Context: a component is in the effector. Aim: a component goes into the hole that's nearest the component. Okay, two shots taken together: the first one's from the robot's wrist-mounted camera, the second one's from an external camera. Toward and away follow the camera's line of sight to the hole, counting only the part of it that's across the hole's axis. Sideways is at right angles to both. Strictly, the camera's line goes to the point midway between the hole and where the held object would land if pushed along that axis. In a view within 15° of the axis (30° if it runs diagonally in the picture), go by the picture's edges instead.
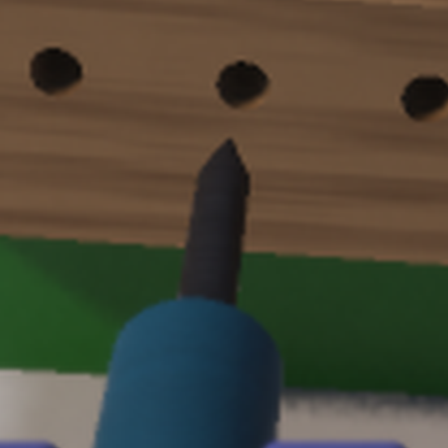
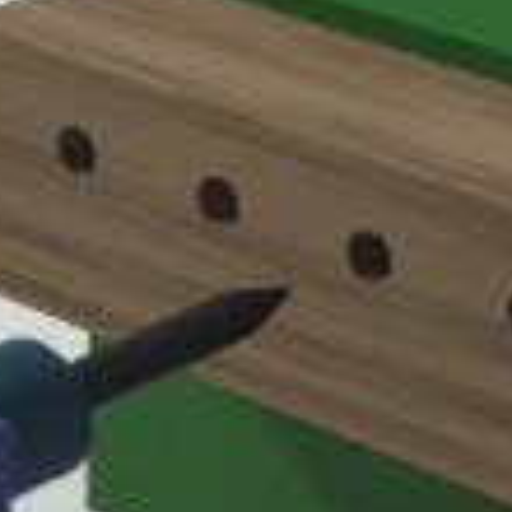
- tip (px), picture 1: [229, 141]
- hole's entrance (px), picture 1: [242, 86]
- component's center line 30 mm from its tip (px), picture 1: [196, 377]
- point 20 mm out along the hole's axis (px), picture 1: [225, 213]
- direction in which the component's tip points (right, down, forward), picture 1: [0.00, -0.59, 0.80]
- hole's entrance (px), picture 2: [369, 257]
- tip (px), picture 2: [289, 290]
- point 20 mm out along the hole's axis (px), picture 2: [205, 332]
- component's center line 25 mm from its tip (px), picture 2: [74, 389]
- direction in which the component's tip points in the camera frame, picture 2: [0.76, -0.27, 0.60]
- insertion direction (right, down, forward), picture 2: [0.76, -0.27, 0.60]
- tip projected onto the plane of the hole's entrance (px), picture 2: [364, 255]
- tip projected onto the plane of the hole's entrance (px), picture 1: [237, 85]
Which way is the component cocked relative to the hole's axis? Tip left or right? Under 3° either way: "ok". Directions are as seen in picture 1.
ok
